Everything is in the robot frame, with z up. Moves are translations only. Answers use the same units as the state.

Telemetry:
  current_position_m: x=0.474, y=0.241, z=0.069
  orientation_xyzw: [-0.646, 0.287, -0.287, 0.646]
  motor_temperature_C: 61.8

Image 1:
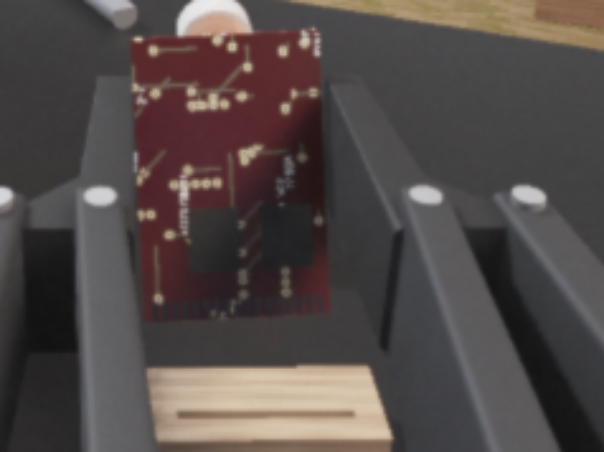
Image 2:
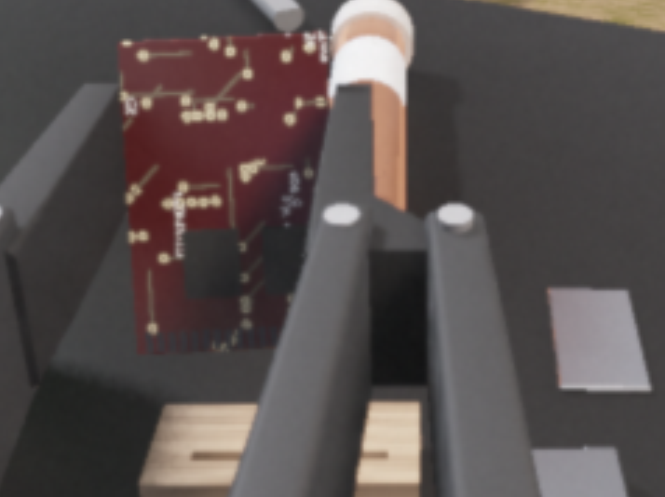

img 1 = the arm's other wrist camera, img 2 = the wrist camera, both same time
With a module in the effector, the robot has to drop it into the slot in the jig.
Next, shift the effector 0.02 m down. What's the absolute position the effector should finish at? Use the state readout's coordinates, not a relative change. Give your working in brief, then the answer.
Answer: Now at x=0.474, y=0.241, z=0.069
Move by x=0.000, y=0.000, z=-0.020
x: 0.474 + 0.000 = 0.474
y: 0.241 + 0.000 = 0.241
z: 0.069 - 0.020 = 0.049
Final answer: x=0.474, y=0.241, z=0.049
